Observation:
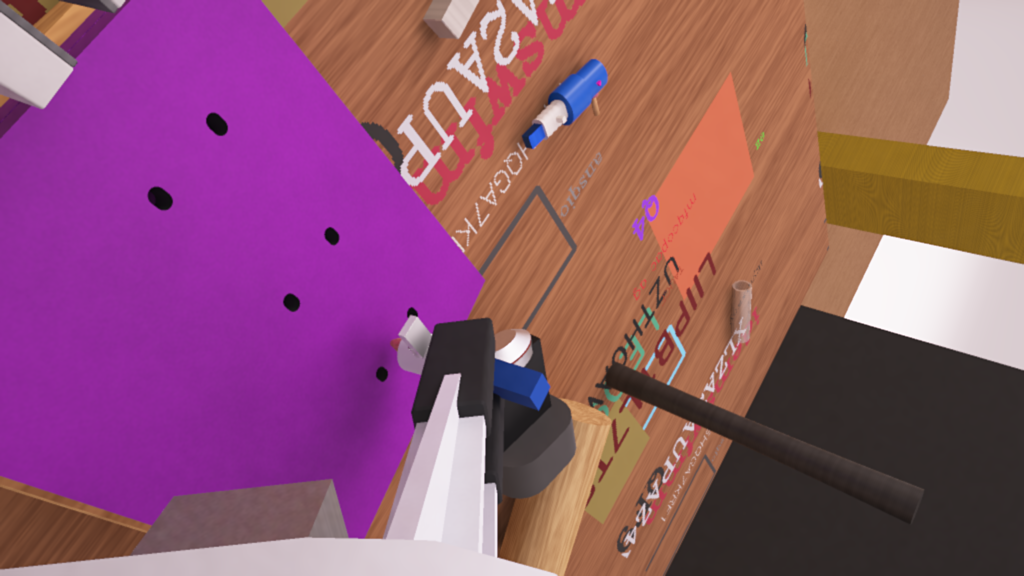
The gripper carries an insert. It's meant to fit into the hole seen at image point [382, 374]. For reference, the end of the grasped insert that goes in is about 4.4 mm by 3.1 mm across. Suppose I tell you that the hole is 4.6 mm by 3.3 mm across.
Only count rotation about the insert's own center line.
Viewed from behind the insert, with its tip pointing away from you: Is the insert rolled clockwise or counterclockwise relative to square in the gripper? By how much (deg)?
Counterclockwise, 32°
